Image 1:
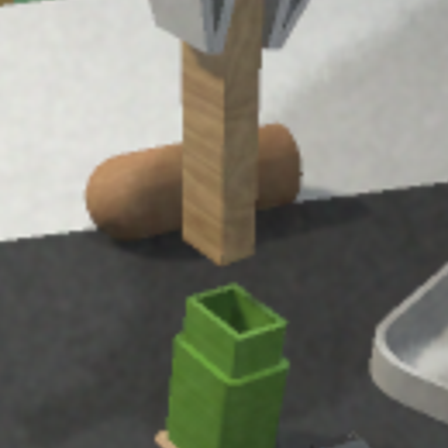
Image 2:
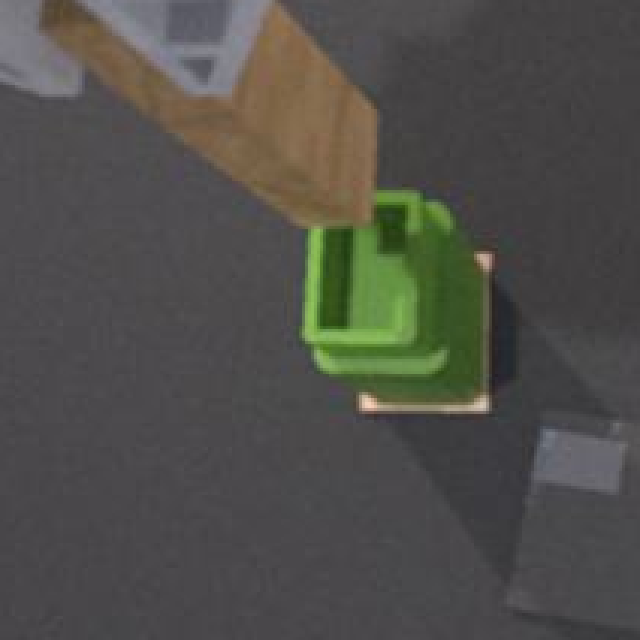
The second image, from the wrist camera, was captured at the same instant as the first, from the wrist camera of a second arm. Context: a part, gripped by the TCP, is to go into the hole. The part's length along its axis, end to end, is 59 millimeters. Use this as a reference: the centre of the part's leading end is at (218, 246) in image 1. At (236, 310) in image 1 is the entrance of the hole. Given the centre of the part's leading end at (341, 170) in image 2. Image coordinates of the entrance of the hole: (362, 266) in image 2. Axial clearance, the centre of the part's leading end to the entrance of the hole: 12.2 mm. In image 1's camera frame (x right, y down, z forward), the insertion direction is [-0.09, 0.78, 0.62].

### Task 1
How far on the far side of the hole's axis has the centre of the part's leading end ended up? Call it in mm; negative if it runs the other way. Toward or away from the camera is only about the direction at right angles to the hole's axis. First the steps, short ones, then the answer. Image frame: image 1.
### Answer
Image 1: leading end at (218, 246), hole at (236, 310)
Image 2: leading end at (341, 170), hole at (362, 266)
Let g be the gap along the axis, d the offset away from image 1's camera, and s the offset to the right in image 1
s ≈ -6.0 mm
In image 1 it looks 14.0 mm out along the axis: 0.86 g + 0.51 d + 0.01 s = 14.0
In image 2 it looks -6.6 mm across the axis (down is positive): -1.0 d - 0.06 s = -6.6
Solving: g = 12.2 mm, d = 7.0 mm
Answer: +7.0
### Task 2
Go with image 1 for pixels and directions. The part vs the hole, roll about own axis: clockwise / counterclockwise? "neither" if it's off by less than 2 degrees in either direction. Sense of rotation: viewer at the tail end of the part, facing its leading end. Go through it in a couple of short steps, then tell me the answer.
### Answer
Across its leading end, its midline runs from (202, 252) to (234, 240)
Matched to the hole, that would run from (202, 252) to (234, 240)
So it's rolled about 0°
Answer: neither
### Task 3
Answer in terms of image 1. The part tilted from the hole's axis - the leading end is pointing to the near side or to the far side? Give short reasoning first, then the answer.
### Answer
If it were straight, the part would be seen about 63° from end-on
It's seen about 59° from end-on
Its tail end leans 63 - 59 = 4° to the near side, so its leading end points to the far side
Answer: far side
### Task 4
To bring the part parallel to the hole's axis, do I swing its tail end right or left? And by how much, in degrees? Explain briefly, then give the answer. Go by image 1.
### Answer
Leading end at (218, 246)
30 mm back along its center line: (219, 122)
If it were straight, that would be at (232, 119)
The difference has a component of 12.0 px left
At about 4.71 px/mm, that's 12.0 / 4.71 = 2.5 mm
Its tail end leans asin(2.5 / 30) = 5° that way, so its leading end points right
Answer: right, 5 degrees
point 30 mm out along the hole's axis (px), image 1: (252, 190)
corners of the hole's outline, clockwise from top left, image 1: (195, 299), (234, 288), (278, 322), (239, 334)
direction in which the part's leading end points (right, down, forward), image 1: [0.00, 0.74, 0.67]
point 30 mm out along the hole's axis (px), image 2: (293, 197)
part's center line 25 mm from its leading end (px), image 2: (257, 95)
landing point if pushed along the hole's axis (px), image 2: (365, 199)
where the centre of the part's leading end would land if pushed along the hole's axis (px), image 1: (213, 292)
